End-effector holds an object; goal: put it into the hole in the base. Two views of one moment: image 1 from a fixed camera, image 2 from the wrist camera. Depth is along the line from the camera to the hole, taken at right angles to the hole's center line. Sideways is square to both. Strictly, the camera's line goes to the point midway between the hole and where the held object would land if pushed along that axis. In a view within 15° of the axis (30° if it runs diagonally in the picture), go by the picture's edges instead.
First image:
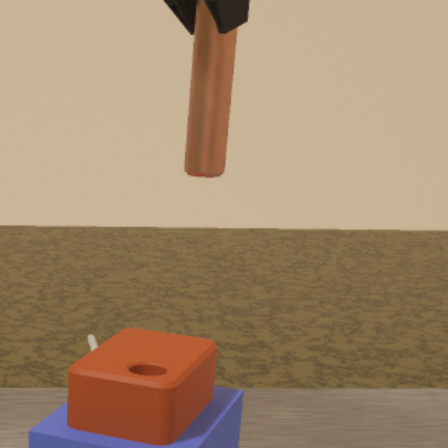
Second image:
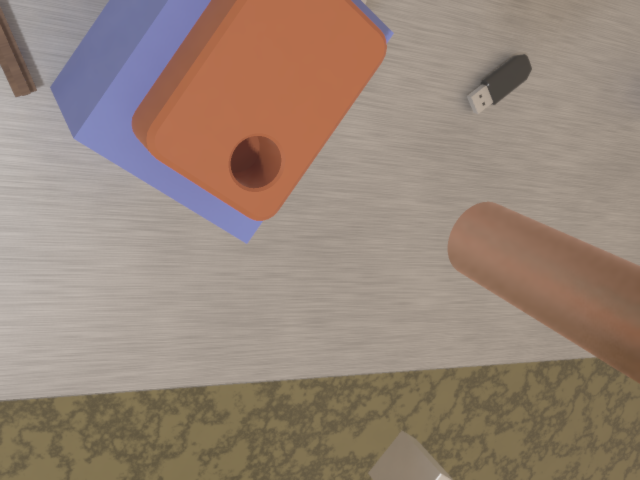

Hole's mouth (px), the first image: (147, 368)
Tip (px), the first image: (203, 175)
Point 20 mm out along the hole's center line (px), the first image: (150, 319)
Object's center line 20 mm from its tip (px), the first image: (208, 119)
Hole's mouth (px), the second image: (257, 163)
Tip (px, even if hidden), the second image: (474, 236)
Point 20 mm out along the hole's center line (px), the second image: (283, 181)
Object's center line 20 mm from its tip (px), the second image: (549, 275)
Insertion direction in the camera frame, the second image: [-0.42, -0.32, 0.85]
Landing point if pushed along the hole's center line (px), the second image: (315, 152)
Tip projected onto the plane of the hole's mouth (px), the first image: (190, 365)

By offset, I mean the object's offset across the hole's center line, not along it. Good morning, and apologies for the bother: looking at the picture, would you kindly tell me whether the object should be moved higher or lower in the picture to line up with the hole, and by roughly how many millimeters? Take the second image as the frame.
Lower, by 11.1 mm

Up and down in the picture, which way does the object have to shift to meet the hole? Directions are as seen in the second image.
Down

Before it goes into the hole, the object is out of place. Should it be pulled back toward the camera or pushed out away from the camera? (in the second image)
Pulled back

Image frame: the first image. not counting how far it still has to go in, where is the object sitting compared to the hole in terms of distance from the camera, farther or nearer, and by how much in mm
farther, 7.8 mm

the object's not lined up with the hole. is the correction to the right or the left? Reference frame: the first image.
to the left

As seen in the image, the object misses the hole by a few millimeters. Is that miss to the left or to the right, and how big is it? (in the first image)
To the right, 16.4 mm
